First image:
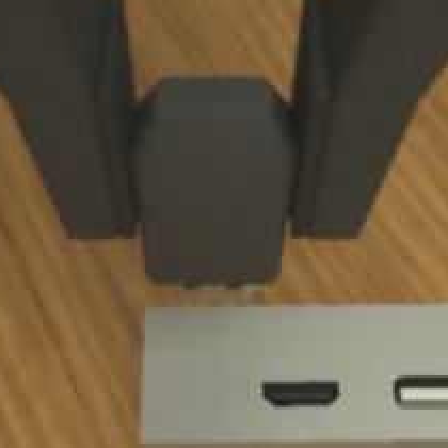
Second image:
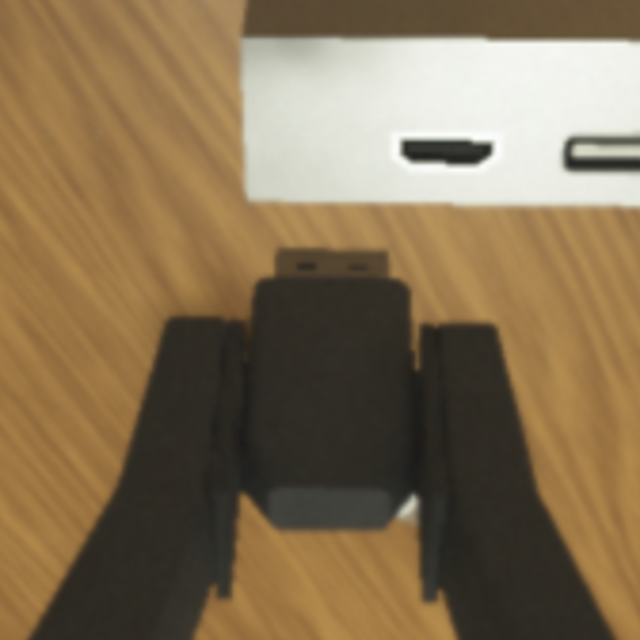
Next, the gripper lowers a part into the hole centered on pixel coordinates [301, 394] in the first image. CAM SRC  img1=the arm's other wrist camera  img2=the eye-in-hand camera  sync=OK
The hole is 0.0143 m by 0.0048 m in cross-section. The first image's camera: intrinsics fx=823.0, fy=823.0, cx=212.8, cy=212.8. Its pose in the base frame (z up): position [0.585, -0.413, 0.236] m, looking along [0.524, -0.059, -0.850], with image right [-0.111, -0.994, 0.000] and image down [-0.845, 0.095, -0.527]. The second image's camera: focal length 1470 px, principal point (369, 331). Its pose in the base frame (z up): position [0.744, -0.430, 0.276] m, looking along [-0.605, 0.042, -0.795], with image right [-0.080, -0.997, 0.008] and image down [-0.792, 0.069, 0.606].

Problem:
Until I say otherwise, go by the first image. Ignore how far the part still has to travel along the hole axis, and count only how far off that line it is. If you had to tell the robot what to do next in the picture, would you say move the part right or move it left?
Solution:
I'd say move it right.
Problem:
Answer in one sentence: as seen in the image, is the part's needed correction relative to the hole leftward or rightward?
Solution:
Its needed correction is rightward.
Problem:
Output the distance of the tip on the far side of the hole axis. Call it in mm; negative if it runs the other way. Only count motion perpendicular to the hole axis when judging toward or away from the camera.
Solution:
1.9
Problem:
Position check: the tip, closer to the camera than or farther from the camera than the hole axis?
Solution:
Farther
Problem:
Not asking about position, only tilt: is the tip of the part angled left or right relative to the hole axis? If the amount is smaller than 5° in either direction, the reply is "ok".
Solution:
ok
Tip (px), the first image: (212, 286)
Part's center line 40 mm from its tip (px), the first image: (213, 121)
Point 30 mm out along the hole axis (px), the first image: (318, 327)
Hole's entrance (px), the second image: (446, 152)
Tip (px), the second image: (332, 262)
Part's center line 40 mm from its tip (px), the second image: (329, 483)
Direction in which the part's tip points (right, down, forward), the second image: [-0.01, -0.61, 0.79]
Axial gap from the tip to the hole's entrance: 35.2 mm
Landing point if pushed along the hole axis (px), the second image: (335, 123)
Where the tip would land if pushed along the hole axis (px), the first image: (212, 371)
